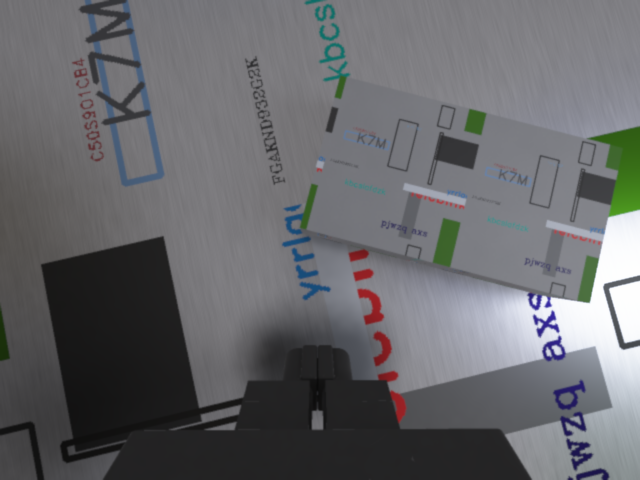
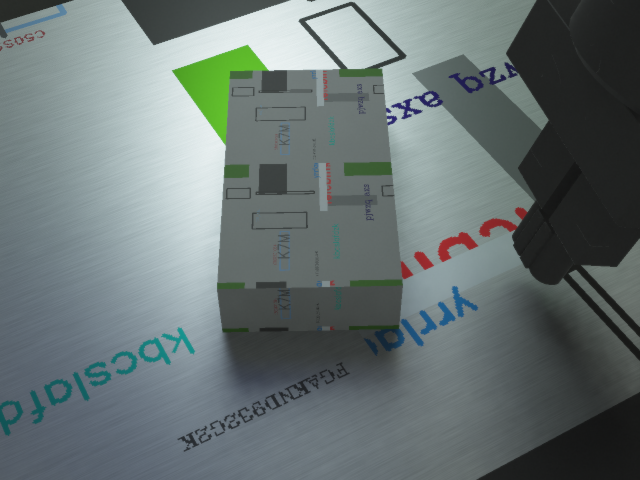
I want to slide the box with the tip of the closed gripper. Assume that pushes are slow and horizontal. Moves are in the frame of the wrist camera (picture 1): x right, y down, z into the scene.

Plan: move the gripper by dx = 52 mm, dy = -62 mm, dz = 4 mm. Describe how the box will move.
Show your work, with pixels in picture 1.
The push goes from (317, 360) to (433, 219).
In picture 1, it goes mostly up.
The center of mass is at (450, 193).
The push's line passes through the center of mass.
Pushing up, through the center of mass, slides it with almost no turn.
Answer: It slides along with almost no turn.

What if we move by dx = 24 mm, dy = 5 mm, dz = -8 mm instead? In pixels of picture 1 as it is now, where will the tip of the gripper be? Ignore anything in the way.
(374, 380)

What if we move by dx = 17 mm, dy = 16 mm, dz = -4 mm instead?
(357, 403)
